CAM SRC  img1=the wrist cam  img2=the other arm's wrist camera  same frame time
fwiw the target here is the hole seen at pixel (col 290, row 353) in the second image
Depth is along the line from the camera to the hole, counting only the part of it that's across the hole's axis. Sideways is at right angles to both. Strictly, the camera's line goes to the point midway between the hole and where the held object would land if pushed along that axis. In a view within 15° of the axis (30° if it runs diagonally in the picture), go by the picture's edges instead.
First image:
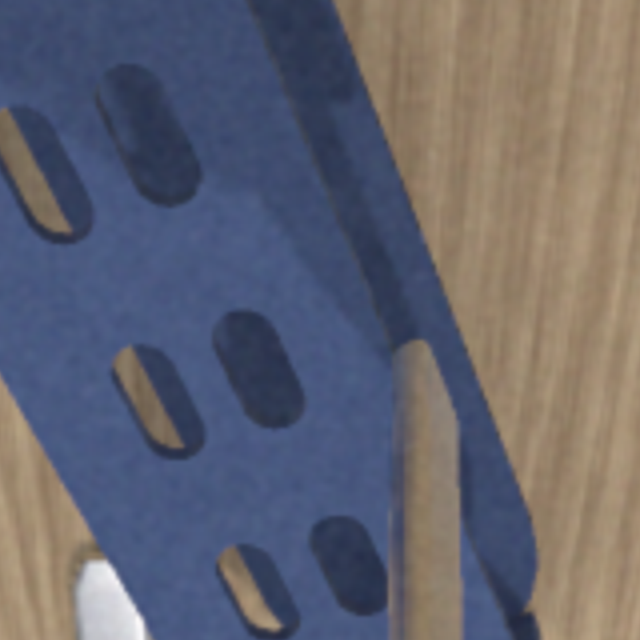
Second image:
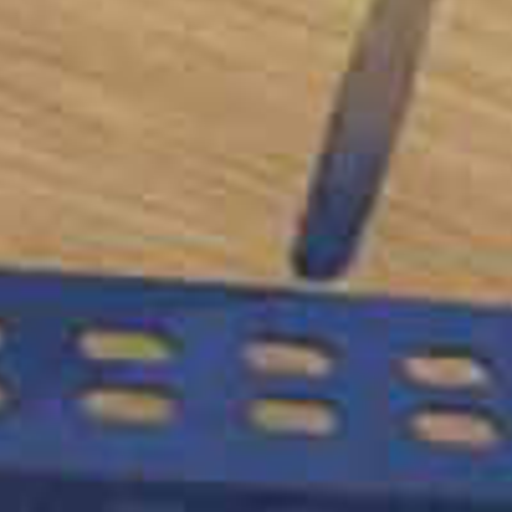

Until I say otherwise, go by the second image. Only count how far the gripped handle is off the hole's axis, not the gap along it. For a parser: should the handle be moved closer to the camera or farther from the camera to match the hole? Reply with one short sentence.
It should be moved closer to the camera.
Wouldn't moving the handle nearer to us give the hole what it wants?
Yes
